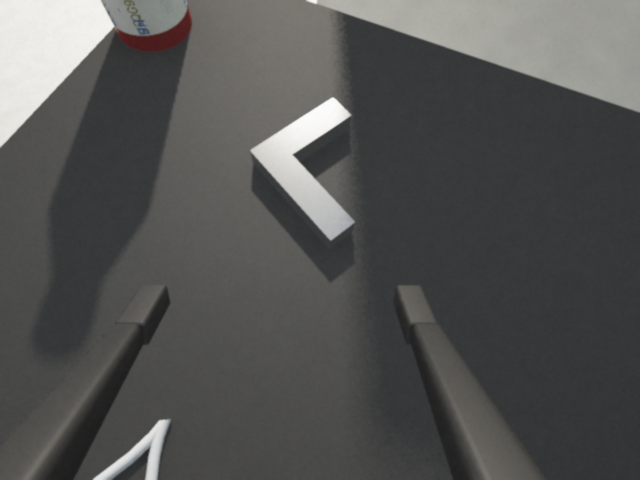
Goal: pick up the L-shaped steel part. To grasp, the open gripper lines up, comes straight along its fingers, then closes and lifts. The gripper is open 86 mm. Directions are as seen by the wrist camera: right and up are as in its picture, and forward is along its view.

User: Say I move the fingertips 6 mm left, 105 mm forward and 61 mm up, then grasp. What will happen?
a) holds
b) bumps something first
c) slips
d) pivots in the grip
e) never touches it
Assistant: c

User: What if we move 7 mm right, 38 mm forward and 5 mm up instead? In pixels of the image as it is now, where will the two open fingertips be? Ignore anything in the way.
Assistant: (214, 272) and (392, 273)

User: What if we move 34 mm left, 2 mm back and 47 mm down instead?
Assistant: (75, 422) and (305, 420)
